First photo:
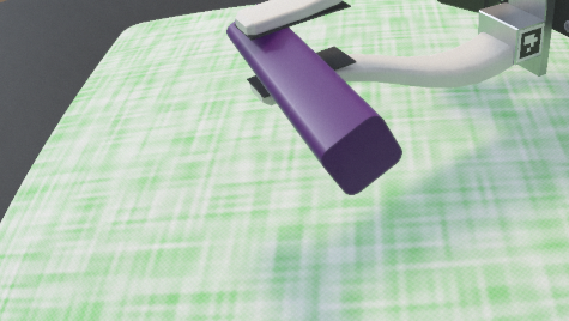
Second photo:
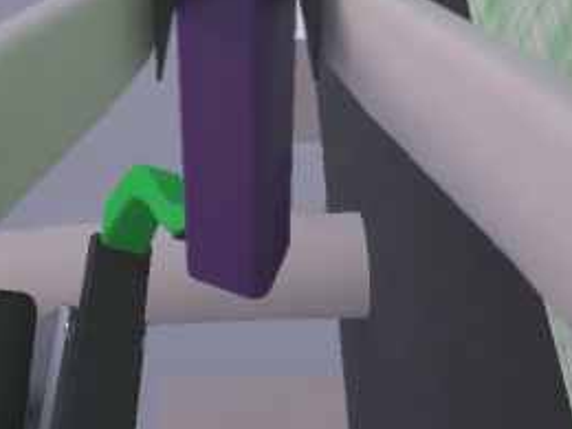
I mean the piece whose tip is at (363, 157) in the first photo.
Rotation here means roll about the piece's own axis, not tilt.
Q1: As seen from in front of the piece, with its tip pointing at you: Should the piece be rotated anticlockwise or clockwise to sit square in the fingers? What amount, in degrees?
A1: Clockwise, 22°
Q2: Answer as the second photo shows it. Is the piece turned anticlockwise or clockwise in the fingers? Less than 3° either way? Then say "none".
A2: Clockwise
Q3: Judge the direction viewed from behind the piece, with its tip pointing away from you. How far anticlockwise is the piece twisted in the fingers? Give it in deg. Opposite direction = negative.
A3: -22
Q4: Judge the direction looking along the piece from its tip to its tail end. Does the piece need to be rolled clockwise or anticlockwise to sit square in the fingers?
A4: Clockwise
